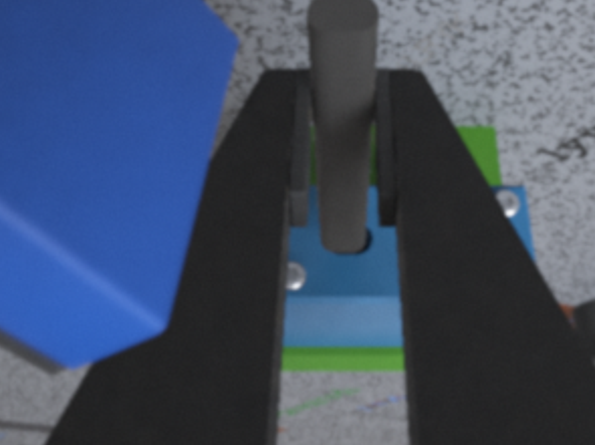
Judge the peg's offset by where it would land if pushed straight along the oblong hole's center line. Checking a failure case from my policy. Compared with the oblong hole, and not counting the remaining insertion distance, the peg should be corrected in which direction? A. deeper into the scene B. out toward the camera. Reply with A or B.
A
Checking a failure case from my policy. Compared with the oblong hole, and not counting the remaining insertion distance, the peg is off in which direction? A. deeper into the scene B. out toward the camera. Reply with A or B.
B
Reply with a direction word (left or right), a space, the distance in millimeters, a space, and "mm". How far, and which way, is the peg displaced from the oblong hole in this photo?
left 1.2 mm
